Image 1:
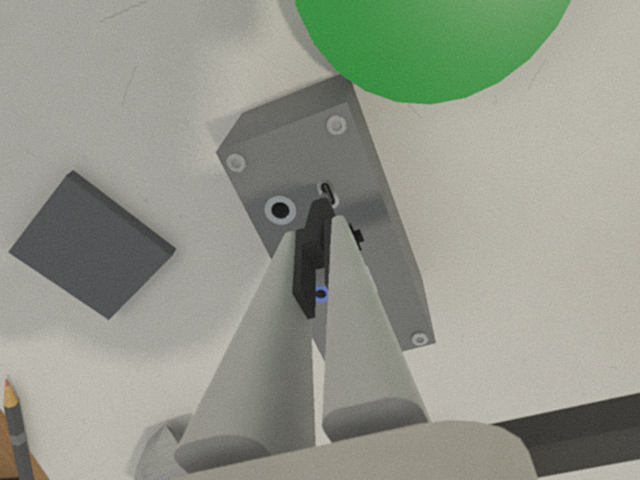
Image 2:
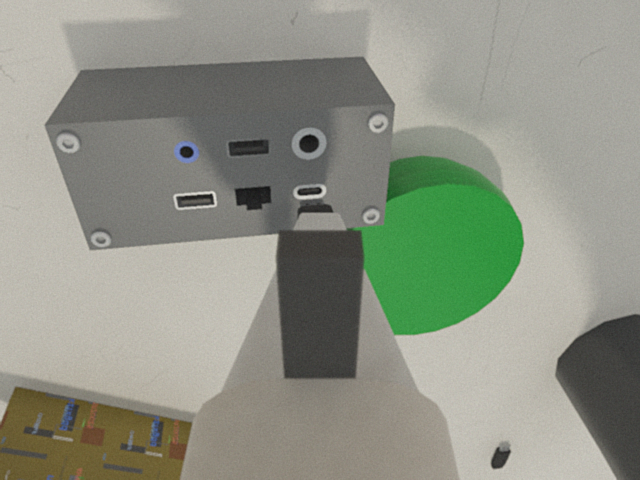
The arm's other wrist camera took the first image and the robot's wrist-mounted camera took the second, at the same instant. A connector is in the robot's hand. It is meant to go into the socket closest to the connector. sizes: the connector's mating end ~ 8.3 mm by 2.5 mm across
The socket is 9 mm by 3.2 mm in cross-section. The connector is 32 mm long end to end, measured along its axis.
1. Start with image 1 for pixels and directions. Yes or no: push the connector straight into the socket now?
No. Tilt the connector's back end 3° right, pivoting on its tip. Then push it straight in.
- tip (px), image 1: [327, 203]
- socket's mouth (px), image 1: [328, 194]
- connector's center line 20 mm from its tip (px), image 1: [320, 233]
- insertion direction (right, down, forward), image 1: [0.05, -0.50, 0.86]
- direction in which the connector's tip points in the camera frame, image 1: [0.12, -0.52, 0.85]
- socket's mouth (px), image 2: [309, 191]
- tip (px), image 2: [311, 202]
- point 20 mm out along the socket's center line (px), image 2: [318, 225]
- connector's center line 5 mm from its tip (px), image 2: [313, 209]
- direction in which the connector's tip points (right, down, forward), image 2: [-0.15, -0.55, 0.82]
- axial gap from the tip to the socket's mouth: 6.7 mm
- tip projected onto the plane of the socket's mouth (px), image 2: [309, 191]
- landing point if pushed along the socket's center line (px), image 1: [328, 194]
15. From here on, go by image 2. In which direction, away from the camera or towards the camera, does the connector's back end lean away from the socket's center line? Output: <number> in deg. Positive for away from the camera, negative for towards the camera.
-4
